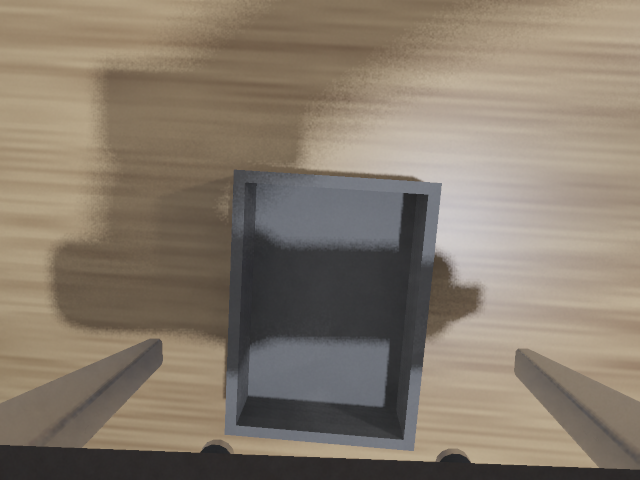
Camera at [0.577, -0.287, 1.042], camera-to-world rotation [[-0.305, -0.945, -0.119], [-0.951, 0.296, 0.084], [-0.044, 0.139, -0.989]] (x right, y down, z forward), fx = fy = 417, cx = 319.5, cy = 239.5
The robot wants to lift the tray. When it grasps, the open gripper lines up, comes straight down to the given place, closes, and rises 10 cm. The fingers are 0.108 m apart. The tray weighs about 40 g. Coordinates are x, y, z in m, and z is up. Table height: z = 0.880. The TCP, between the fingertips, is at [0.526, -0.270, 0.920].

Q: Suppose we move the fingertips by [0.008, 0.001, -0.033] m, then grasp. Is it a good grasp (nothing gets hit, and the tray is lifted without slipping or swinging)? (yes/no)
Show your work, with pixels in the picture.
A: Open fingertips: [189, 299] and [471, 305]
Their height above the table: 0.006 m
Way in: clear.
The fingers overlap it by 0.017 m from their tips.
Width at the pads: 0.068 m
Once gripped, the pads press on it head-on.
Weight: about 40 g
Center of mass: [328, 303], 0.004 m horizontally from the middle of where it's gripped
The pads can hold that.
Answer: yes
